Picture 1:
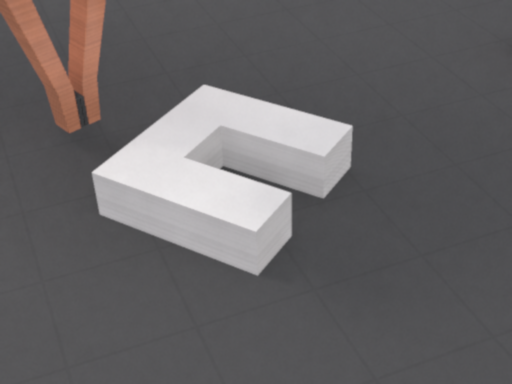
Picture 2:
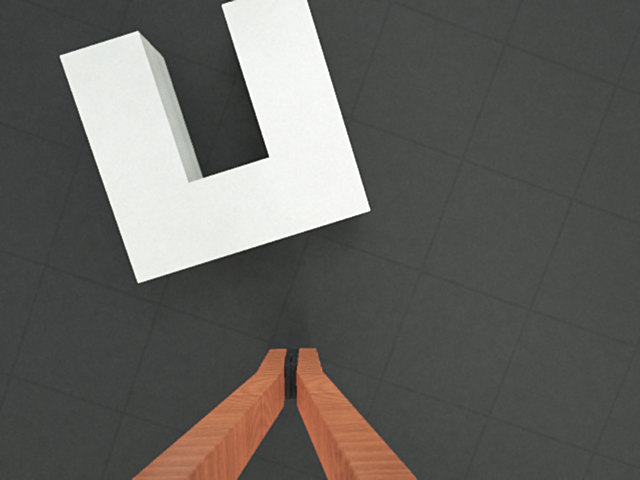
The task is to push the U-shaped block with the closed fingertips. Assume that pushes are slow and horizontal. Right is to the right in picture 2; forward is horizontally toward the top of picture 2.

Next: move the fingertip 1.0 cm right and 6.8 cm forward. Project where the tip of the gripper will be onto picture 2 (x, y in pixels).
[317, 199]

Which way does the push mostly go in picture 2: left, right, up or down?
up

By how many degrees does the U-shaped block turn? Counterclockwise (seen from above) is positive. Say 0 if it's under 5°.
15

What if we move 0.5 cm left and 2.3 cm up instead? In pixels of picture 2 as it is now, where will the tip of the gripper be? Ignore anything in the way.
[275, 389]
